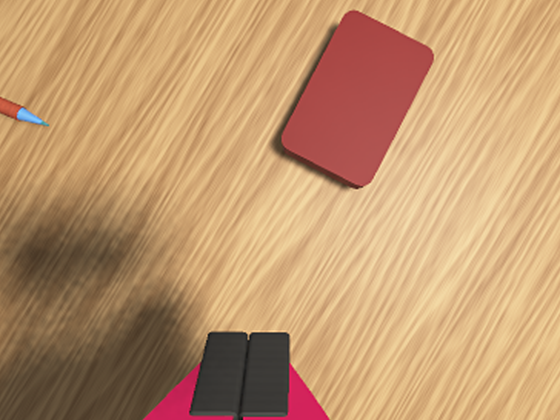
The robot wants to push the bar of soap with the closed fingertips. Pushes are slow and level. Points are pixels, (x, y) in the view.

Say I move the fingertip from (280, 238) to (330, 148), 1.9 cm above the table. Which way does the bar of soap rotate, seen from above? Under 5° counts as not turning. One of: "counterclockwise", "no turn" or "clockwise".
no turn
